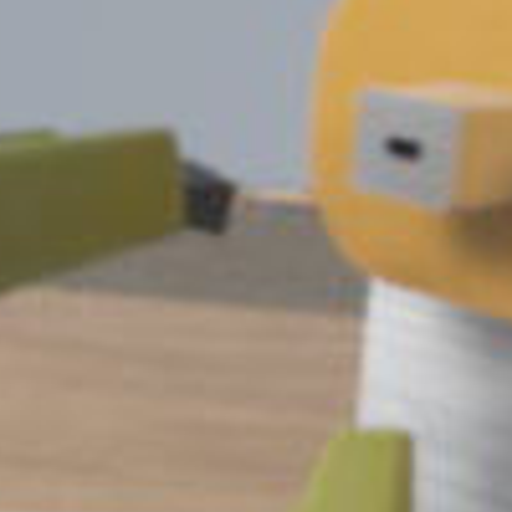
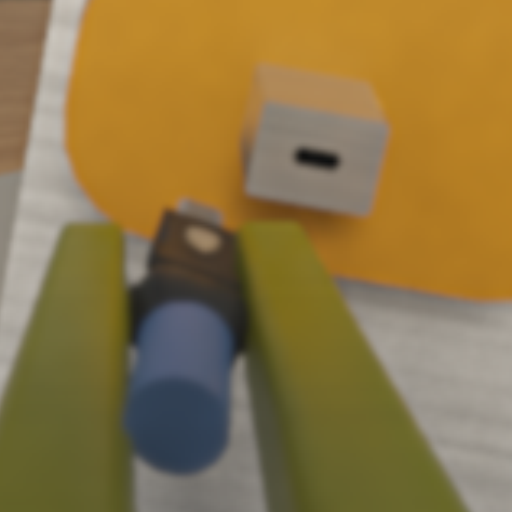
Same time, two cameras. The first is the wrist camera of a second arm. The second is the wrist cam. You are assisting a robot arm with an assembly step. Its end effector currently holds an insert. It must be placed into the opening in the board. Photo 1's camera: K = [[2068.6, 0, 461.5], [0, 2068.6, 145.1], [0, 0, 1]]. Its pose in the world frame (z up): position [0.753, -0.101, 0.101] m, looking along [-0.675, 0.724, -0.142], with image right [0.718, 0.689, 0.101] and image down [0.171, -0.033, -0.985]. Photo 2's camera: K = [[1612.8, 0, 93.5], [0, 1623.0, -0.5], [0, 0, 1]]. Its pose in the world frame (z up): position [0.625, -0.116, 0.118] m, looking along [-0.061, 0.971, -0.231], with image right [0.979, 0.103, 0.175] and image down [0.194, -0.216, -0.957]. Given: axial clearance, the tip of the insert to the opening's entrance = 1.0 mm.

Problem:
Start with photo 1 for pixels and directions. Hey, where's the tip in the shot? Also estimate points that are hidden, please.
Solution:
[308, 204]

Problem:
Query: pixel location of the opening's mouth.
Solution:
[404, 148]

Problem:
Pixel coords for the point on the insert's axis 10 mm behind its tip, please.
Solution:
[216, 197]

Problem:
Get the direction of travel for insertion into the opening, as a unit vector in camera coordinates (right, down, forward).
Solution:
[0.64, -0.04, 0.77]

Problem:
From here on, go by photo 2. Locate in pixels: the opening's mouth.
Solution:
[317, 158]

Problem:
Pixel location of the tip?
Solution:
[199, 211]

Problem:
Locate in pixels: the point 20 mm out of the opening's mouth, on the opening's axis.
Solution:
[342, 248]

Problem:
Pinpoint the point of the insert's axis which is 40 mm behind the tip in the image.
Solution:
[182, 374]

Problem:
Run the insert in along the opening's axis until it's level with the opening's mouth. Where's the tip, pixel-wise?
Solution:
[199, 207]

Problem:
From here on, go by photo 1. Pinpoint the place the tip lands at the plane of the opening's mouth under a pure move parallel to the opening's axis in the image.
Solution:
[317, 203]

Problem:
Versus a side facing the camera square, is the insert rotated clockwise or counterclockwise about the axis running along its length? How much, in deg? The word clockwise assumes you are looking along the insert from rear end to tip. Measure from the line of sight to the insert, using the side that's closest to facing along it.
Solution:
Hard to tell from this view: somewhere between 21° clockwise and 13° counterclockwise. I'd look again from closer, or from another side.

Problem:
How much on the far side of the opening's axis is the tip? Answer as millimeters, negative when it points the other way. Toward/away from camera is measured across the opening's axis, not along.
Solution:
10.1

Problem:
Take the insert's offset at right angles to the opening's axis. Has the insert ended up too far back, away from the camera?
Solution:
Yes

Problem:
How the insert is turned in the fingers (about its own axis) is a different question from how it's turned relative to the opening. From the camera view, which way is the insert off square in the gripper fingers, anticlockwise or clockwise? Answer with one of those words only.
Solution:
clockwise

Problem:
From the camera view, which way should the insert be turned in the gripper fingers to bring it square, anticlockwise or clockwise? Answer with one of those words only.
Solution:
anticlockwise

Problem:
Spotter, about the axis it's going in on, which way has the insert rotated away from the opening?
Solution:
Clockwise

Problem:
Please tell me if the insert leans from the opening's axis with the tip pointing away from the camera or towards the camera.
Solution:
towards

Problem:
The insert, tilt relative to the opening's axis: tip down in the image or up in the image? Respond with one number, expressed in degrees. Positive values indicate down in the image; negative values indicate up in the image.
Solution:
7

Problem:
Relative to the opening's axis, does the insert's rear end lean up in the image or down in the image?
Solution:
up

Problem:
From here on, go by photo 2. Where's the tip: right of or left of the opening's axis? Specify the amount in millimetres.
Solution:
left, 10.5 mm

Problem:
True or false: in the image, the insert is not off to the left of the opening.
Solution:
False
